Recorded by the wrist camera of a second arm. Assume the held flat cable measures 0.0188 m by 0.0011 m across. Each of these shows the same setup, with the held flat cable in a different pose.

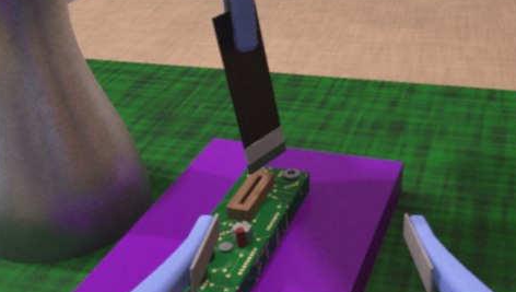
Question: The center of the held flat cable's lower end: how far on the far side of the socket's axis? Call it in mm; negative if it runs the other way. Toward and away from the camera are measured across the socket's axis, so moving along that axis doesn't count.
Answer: 2.6
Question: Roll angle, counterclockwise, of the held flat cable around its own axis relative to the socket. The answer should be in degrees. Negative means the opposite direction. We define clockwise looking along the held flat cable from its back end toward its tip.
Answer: -21
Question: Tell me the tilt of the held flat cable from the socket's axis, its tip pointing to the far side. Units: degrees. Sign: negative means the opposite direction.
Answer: -3
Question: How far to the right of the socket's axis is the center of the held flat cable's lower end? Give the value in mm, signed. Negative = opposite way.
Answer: 7.1
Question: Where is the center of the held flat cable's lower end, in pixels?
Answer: [268, 162]
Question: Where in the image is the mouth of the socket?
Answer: [251, 189]
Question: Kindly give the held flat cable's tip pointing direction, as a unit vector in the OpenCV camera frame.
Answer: [0.16, 0.84, 0.51]

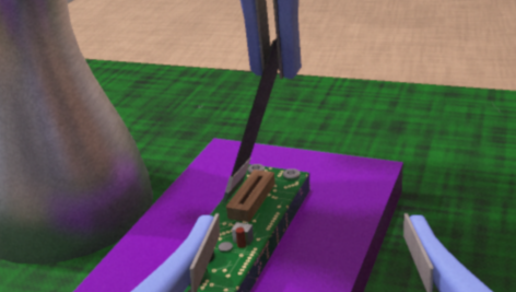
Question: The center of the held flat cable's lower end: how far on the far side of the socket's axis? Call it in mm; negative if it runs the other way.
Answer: -12.6
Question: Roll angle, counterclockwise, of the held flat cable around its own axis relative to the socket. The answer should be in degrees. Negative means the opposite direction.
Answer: 4
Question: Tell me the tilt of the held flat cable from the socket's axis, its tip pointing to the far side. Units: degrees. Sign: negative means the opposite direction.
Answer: -3
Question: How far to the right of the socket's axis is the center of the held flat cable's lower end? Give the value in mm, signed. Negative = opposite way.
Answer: -6.4
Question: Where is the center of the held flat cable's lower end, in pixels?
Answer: [233, 191]
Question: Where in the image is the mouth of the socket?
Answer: [251, 189]
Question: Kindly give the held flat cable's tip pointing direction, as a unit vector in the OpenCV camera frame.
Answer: [-0.32, 0.84, 0.44]

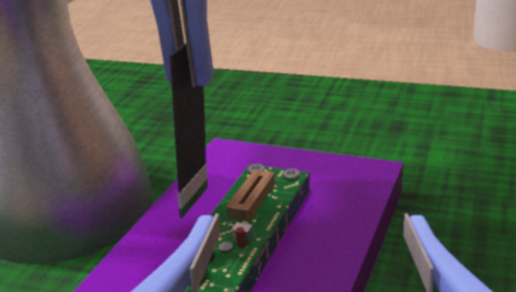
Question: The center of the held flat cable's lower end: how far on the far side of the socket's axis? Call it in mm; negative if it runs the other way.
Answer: -15.1
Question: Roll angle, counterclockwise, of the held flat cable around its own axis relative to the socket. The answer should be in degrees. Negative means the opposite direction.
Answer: 0
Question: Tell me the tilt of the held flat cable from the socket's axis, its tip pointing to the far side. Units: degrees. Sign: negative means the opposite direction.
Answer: 3
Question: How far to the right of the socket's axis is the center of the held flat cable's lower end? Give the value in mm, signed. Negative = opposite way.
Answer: -20.1
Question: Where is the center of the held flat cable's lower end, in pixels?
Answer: [193, 202]
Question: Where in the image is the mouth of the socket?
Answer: [251, 189]
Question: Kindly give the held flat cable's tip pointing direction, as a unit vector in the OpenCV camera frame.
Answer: [-0.06, 0.82, 0.57]

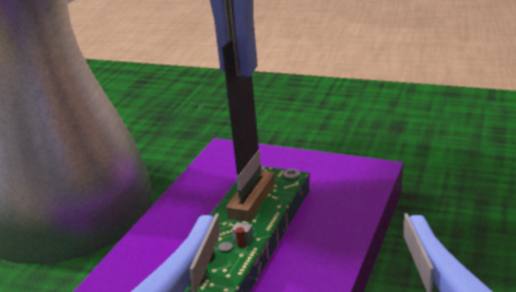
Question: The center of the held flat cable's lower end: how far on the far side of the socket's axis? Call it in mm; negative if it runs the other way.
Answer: 0.0
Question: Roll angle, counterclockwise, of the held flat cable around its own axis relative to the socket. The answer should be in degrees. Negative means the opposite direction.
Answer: 0
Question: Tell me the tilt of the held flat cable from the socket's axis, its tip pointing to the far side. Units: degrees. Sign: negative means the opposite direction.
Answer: 0
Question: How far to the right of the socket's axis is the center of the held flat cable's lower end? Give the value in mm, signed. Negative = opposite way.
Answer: 0.0
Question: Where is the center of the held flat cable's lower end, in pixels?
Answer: [250, 185]
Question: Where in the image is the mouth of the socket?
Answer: [251, 189]
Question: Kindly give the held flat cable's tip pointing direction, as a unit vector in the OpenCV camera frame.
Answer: [0.04, 0.84, 0.55]

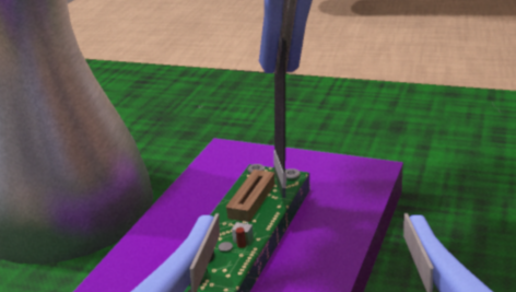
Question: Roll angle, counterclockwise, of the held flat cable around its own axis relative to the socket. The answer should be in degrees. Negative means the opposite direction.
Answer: 30
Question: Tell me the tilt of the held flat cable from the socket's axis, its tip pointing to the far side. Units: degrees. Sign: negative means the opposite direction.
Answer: -4
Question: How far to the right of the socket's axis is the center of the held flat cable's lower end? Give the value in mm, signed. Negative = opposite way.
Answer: 10.5
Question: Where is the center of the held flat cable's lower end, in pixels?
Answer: [279, 185]
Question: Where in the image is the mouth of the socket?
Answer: [251, 189]
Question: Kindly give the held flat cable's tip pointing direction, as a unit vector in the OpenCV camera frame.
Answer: [-0.02, 0.87, 0.49]

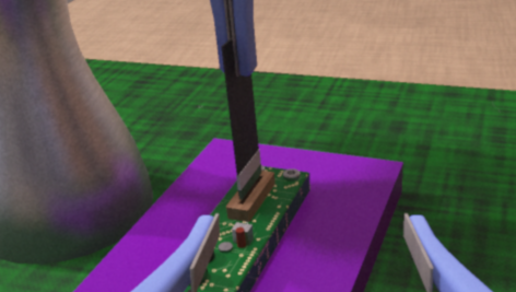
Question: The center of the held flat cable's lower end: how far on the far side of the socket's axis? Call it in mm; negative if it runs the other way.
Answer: 0.0
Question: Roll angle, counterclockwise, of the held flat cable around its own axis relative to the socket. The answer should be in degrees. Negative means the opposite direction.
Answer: 0
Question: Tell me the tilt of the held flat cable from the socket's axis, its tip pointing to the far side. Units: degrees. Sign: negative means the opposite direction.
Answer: 0
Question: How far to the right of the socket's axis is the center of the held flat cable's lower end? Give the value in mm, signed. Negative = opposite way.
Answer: 0.0
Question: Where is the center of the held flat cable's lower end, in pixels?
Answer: [250, 185]
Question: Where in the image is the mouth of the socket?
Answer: [251, 189]
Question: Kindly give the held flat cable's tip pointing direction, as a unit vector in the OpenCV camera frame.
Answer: [0.04, 0.84, 0.54]
